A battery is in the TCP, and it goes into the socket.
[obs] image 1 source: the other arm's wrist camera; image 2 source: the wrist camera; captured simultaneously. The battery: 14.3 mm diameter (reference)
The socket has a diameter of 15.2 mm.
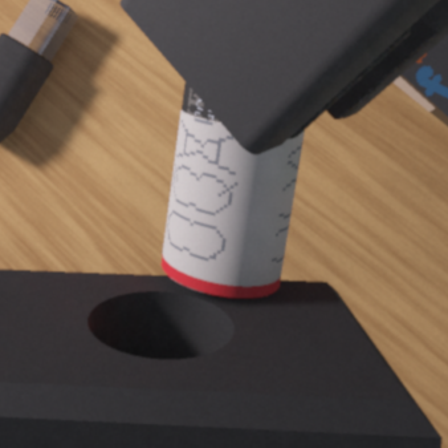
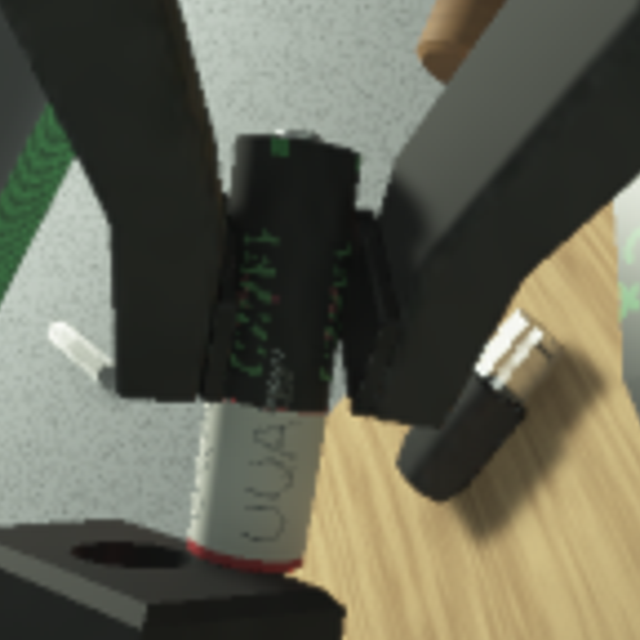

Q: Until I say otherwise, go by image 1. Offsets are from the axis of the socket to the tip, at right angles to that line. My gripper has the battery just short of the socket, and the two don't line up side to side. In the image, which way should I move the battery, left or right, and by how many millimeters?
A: Left, 6.3 mm
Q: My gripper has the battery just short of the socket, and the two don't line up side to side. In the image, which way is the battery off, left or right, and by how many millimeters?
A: Right, 6.3 mm
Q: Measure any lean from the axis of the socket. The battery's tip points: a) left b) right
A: a
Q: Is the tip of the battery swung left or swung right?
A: It's swung left.
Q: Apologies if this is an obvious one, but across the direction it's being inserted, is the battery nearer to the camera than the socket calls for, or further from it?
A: further
